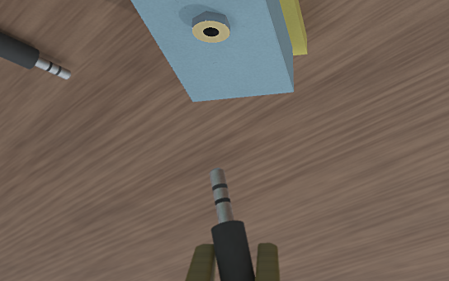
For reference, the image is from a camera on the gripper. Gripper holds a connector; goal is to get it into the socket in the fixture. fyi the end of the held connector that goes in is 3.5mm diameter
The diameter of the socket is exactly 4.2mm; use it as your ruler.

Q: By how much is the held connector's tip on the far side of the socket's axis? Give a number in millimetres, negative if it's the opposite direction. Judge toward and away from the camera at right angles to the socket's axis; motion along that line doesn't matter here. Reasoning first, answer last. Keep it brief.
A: Tip at (216, 170), socket at (211, 31)
Gap along the axis ≈ 40.8 mm
Pushed straight in, it lands at (220, 24)
Its miss has a component of 7.9 px towards the camera
Scale that way ≈ 2.26 px/mm
Offset = 7.9 / 2.26 = 3.5 mm
Final answer: -3.5
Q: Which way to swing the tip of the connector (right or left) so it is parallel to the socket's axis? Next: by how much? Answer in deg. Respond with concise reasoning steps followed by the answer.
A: Tip at (216, 170)
20 mm back along its center line: (232, 252)
If it were straight, that would be at (214, 254)
The difference has a component of 18.4 px right
At about 4.61 px/mm, that's 18.4 / 4.61 = 4.0 mm
Its back end leans asin(4.0 / 20) = 12° that way, so its tip points left
Final answer: Right, 12 degrees
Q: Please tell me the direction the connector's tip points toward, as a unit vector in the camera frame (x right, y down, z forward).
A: [-0.23, -0.88, 0.41]
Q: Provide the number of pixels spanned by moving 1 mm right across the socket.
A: 3.9
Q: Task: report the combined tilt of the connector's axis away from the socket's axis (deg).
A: 12 degrees
